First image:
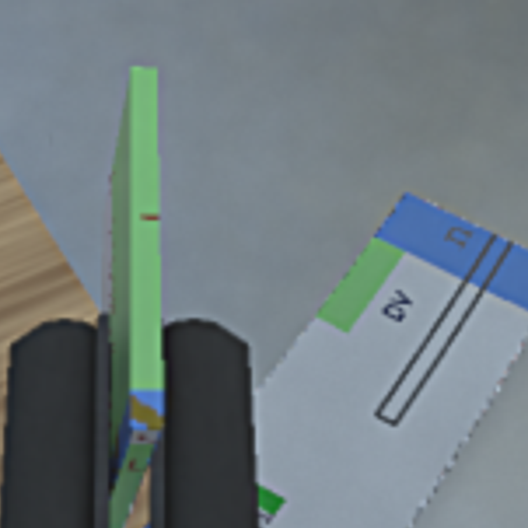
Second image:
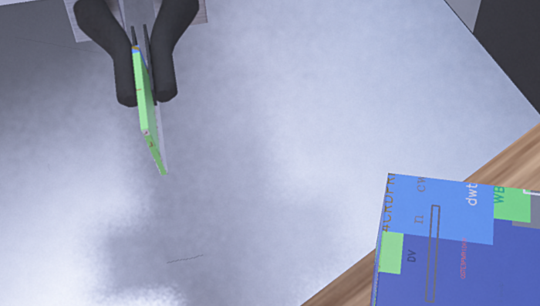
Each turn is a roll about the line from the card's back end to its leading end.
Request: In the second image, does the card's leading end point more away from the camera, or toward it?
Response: toward
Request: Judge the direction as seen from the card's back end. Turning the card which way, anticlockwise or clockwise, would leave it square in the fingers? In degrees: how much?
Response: anticlockwise, 6°
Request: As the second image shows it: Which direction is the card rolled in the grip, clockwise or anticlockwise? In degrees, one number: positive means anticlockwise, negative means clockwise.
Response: 6
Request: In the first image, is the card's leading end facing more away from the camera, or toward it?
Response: away
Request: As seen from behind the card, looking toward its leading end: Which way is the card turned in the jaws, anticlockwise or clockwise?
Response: clockwise
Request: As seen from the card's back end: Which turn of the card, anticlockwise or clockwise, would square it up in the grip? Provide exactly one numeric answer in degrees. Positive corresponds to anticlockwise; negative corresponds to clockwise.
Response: 6
